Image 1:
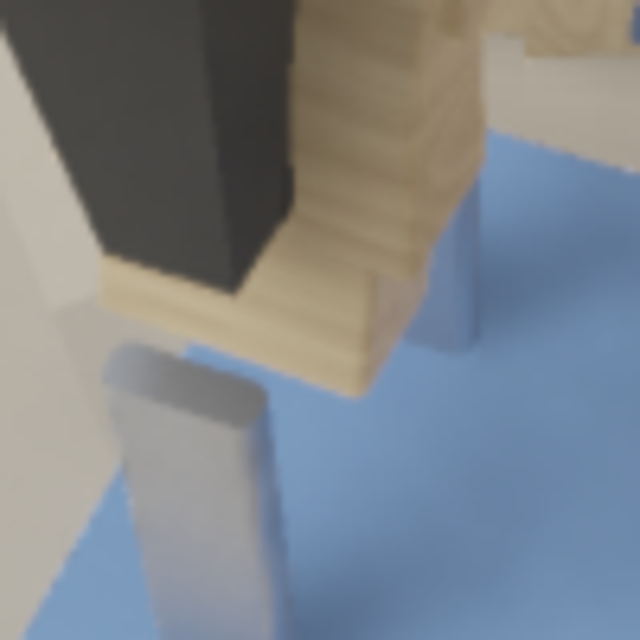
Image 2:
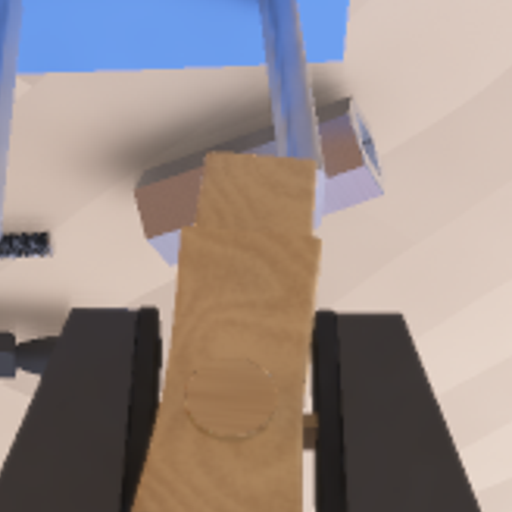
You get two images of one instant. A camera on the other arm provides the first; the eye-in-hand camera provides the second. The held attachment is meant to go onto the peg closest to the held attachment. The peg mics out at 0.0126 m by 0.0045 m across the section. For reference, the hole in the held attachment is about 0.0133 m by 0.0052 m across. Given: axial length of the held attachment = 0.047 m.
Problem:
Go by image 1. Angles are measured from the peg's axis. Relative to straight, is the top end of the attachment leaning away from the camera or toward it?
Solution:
It leans 6.7 degrees away from the camera.
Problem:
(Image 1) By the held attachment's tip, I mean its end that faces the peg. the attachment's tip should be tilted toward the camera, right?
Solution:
no
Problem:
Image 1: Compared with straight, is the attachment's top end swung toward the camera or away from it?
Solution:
The top end is swung away from the camera.
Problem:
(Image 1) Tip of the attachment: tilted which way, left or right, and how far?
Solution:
7.7° to the left
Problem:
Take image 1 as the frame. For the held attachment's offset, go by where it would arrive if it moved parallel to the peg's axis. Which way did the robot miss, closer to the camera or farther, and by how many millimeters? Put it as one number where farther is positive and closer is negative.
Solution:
+3 mm
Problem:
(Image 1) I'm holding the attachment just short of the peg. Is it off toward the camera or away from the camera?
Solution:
It's off away from the camera.
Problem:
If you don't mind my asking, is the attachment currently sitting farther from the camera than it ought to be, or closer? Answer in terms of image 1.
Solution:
farther
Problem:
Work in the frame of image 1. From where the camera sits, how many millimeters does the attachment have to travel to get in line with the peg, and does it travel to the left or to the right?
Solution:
7 mm, to the left
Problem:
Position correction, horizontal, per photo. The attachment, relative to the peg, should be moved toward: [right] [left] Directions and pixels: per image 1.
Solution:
Left
